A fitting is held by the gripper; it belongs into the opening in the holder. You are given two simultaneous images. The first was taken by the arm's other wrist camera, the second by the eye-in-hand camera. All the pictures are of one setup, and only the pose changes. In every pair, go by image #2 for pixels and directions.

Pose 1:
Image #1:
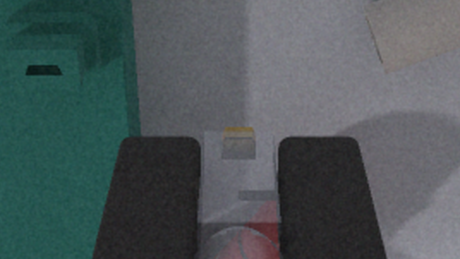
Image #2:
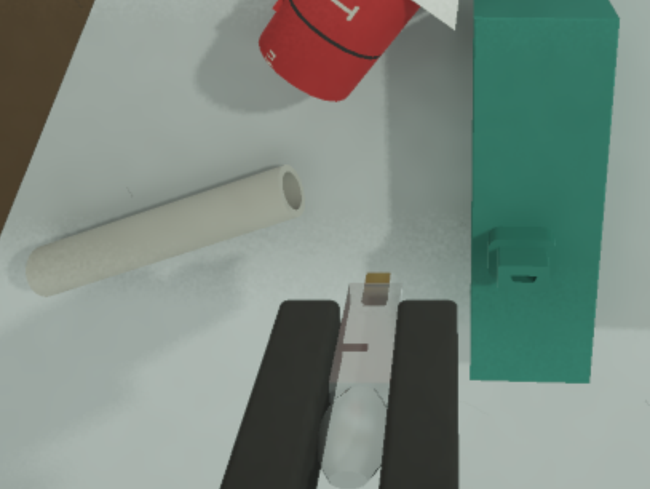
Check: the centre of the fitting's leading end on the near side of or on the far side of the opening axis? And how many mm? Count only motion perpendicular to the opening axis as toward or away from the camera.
near side, 5.5 mm
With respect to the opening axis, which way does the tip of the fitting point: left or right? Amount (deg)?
left, 2.0°
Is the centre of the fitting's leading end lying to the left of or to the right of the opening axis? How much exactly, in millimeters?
left, 30.0 mm

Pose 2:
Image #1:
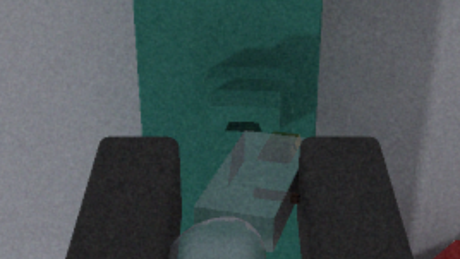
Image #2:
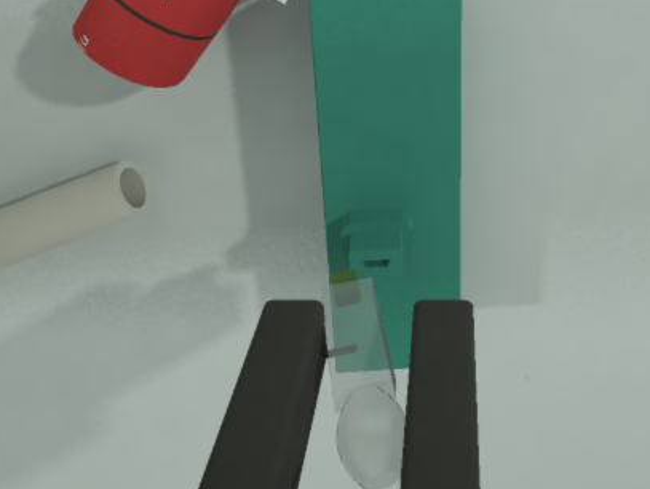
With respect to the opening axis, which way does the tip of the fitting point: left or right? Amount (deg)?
left, 11.5°
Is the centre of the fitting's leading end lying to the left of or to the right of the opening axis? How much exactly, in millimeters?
left, 6.6 mm
